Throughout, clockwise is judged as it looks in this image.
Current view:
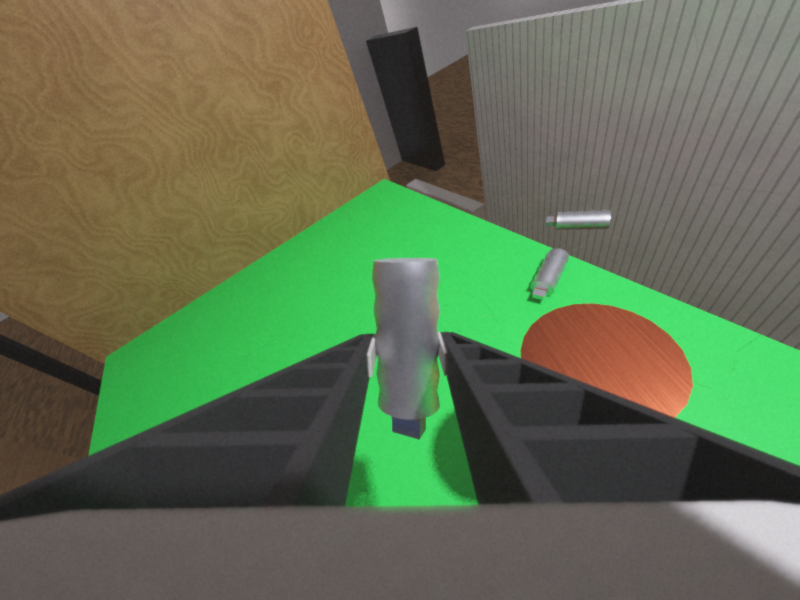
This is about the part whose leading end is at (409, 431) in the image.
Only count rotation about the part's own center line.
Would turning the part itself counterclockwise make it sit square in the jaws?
Yes
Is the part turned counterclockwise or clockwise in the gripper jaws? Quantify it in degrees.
26 deg clockwise
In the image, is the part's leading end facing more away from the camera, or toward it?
Away
